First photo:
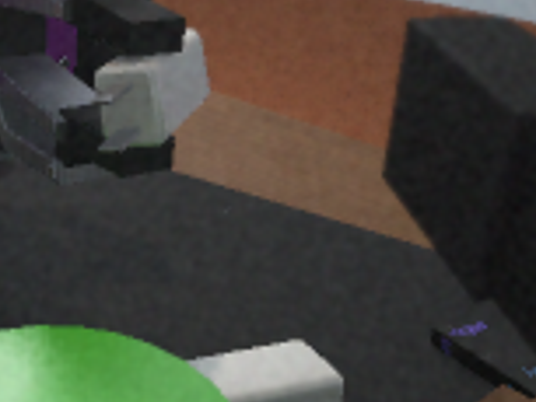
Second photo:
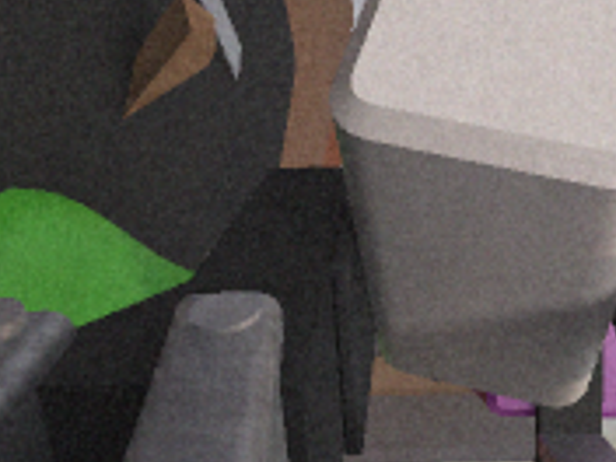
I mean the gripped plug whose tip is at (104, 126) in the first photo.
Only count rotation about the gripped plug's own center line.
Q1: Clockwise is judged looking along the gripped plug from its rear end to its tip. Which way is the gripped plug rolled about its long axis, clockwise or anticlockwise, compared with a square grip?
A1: Clockwise
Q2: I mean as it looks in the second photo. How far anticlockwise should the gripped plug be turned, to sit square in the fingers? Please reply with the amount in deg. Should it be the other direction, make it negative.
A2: 15
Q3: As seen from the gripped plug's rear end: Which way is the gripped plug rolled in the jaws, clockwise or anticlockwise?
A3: Clockwise
